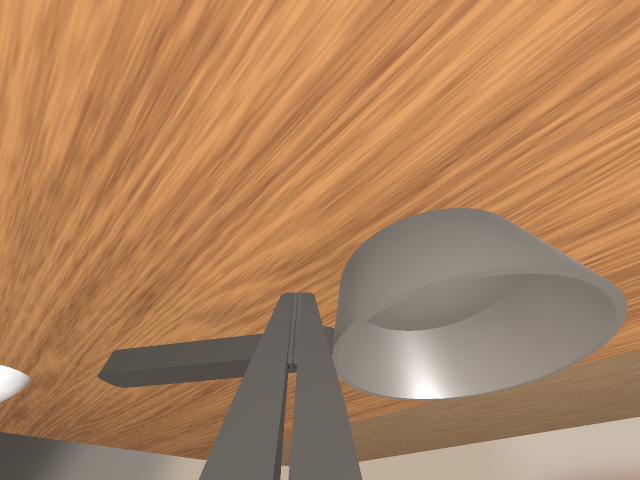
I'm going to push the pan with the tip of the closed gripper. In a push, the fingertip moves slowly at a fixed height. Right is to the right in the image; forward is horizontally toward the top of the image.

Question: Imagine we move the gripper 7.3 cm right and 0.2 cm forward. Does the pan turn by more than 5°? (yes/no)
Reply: yes
